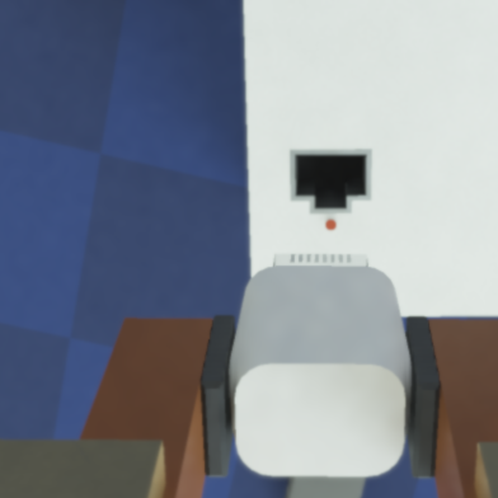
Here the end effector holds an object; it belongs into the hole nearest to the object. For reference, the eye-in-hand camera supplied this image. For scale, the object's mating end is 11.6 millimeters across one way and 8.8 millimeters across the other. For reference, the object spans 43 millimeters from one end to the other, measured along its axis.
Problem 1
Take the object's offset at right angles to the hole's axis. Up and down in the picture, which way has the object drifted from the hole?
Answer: Down

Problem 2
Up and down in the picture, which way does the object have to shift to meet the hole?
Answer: Up

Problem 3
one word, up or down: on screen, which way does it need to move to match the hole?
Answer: up

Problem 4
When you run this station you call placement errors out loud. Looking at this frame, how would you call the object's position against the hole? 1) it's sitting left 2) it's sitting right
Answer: 1
